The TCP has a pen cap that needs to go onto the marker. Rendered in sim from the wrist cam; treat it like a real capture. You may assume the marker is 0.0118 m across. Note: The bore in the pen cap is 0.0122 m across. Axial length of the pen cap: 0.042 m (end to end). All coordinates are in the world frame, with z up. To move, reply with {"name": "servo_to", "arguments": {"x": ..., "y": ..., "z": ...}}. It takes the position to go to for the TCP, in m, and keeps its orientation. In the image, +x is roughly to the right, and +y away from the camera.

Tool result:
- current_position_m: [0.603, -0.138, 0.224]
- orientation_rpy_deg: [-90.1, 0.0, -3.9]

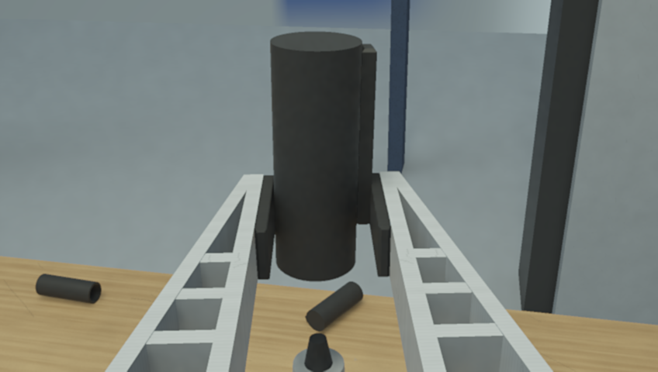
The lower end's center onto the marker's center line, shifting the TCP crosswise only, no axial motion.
{"name": "servo_to", "arguments": {"x": 0.603, "y": -0.138, "z": 0.224}}

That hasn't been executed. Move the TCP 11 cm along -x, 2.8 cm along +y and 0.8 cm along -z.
{"name": "servo_to", "arguments": {"x": 0.493, "y": -0.110, "z": 0.216}}

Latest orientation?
[-90.1, 0.0, -3.9]
